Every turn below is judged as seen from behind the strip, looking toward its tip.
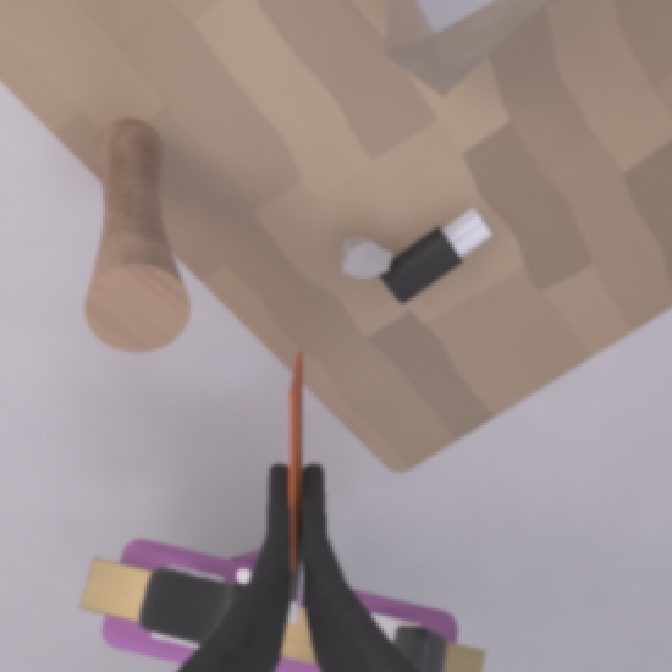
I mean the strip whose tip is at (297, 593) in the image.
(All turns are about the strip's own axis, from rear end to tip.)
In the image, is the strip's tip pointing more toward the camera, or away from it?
away

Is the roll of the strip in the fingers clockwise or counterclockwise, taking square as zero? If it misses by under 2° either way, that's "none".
clockwise

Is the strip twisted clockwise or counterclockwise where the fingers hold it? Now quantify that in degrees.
5° clockwise
